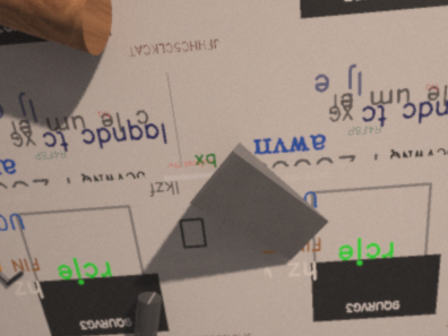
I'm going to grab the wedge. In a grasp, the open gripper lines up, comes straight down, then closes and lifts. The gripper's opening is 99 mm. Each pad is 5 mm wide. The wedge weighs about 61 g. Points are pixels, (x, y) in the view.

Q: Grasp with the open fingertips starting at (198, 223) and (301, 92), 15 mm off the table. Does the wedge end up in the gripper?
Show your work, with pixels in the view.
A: Way in: clear.
The fingers overlap it by 26 mm from their tips.
Width at the pads: 38 mm
Once gripped, the pads press on it about 10° from head-on.
Weight: about 61 g
Center of mass: (252, 197), 17 mm horizontally from the middle of where it's gripped
The pads can hold that.
Answer: Yes.
